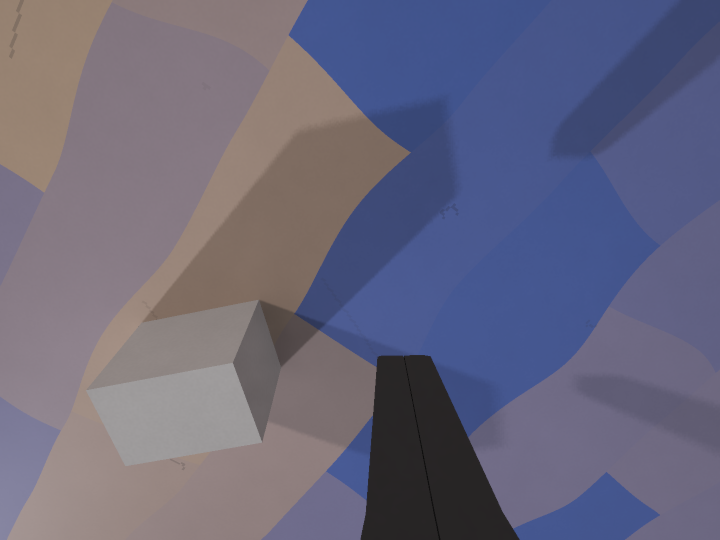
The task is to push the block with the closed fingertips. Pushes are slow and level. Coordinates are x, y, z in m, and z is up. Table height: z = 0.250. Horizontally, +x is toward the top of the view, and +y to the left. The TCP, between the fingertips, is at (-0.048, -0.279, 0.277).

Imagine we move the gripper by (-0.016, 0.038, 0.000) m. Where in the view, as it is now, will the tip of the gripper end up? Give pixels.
(250, 418)

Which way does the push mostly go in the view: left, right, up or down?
left

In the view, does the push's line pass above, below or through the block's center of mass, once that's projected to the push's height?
Below it

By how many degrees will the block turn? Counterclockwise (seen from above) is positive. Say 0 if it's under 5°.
-14
